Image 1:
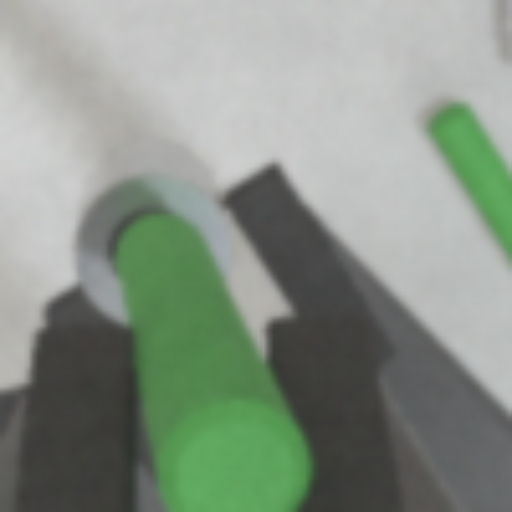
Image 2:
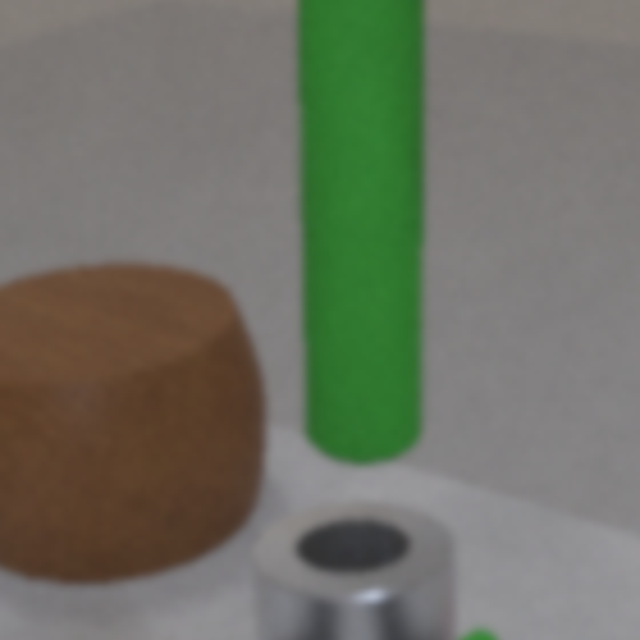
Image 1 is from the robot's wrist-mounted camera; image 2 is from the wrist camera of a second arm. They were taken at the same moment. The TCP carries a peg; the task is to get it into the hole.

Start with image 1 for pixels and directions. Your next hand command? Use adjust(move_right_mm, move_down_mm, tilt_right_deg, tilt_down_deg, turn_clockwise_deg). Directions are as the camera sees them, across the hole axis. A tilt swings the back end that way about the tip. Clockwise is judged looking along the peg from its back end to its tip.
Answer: adjust(-1.0, 1.4, -3, 0, 0)

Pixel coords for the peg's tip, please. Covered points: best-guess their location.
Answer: (162,257)

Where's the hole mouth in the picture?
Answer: (153,251)

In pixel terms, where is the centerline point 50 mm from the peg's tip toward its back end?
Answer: (198,366)

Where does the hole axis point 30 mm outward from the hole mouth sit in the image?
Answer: (156,305)

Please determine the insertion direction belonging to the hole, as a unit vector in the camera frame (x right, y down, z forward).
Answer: [-0.01, 0.01, 1.00]

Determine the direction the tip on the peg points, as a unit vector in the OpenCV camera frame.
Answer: [-0.06, 0.01, 1.00]

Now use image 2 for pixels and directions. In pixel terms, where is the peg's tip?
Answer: (363,445)

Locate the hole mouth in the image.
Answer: (352,545)

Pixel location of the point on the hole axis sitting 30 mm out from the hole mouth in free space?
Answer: (336,259)

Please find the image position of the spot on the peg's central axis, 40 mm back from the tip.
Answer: (360,37)

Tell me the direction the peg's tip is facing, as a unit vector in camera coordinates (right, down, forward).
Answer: [0.01, 0.94, 0.33]

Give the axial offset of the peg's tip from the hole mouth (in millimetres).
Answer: 11 mm

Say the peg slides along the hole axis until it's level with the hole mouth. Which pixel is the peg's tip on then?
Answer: (367,541)

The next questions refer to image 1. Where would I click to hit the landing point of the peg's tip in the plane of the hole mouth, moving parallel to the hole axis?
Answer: (160,240)
